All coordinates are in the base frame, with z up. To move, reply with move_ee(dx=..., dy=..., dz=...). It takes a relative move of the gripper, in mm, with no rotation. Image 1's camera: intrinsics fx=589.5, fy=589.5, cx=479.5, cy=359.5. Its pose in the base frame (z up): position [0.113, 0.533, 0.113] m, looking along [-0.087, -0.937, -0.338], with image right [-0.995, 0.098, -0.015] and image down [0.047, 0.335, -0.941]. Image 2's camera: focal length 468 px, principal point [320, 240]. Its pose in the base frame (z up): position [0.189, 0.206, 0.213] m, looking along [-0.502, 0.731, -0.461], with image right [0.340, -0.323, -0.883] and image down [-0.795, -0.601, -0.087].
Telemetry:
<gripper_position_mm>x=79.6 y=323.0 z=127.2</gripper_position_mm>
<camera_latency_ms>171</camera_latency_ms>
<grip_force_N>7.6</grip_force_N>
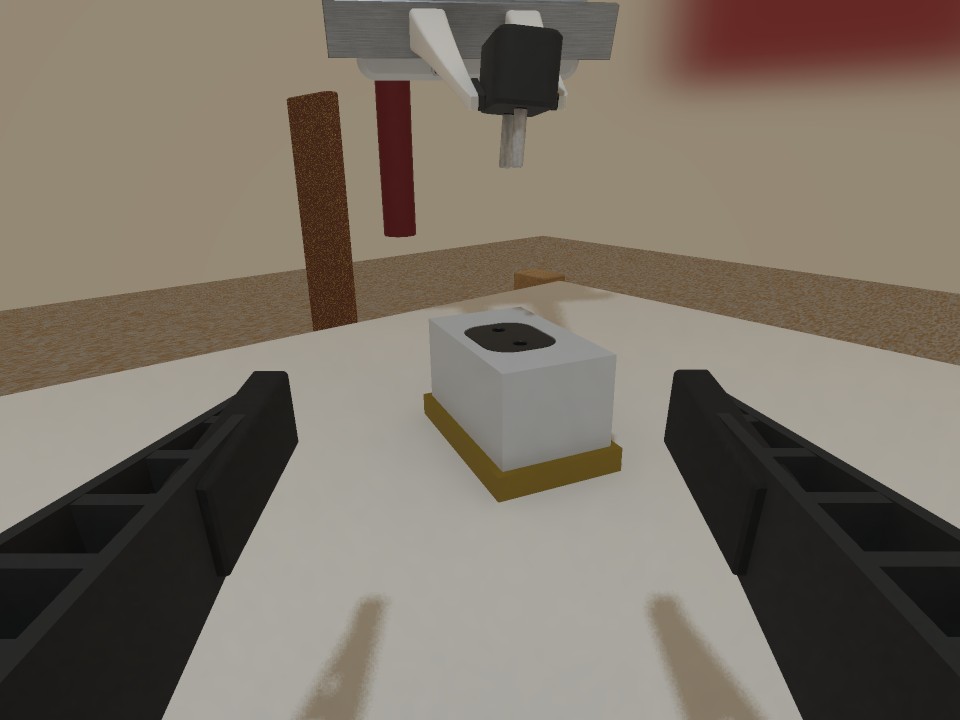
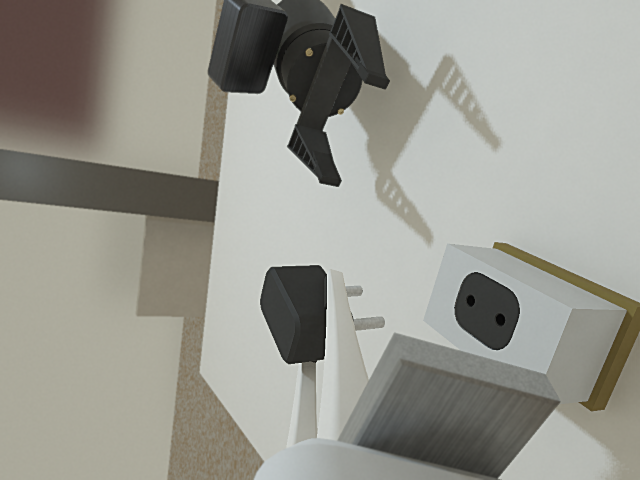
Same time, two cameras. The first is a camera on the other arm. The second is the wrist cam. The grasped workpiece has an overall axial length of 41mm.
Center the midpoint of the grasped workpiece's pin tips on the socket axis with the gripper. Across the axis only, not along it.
move_ee(dx=0.2, dy=-1.0, dz=0.0)

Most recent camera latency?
171 ms
